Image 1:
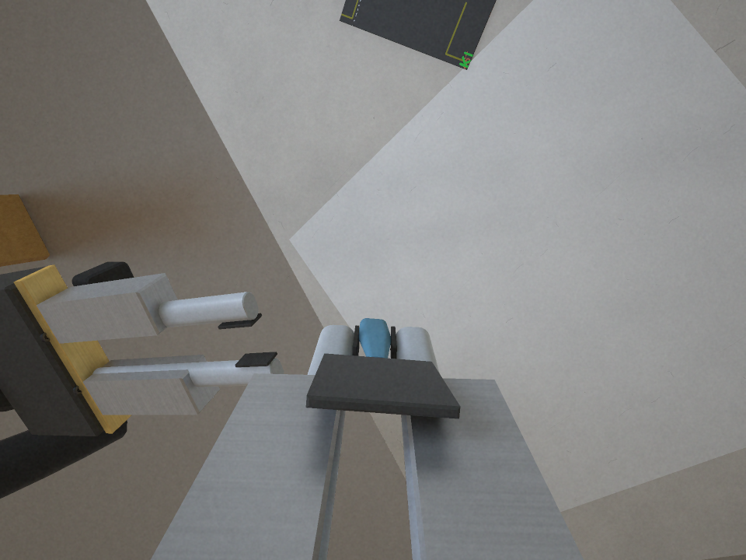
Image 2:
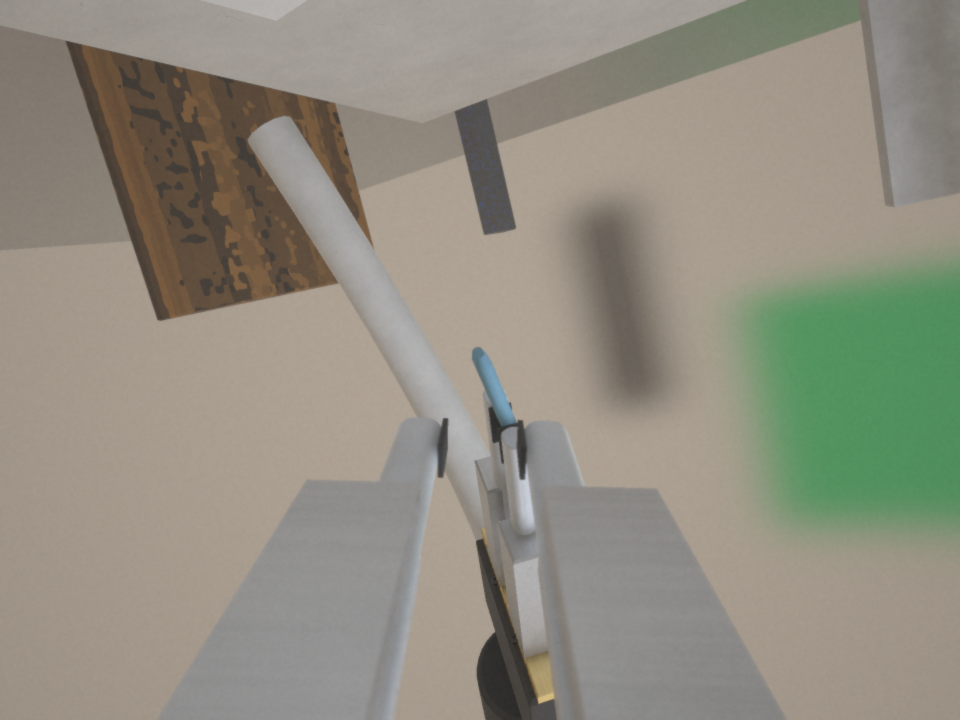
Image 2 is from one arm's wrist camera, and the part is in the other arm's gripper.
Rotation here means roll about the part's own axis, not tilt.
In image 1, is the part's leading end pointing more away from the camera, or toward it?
Away

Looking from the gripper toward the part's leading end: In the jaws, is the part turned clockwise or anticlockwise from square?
Clockwise

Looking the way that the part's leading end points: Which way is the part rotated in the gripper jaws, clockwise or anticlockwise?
Clockwise

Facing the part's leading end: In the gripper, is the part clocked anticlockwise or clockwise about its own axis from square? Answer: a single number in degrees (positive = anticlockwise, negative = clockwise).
3
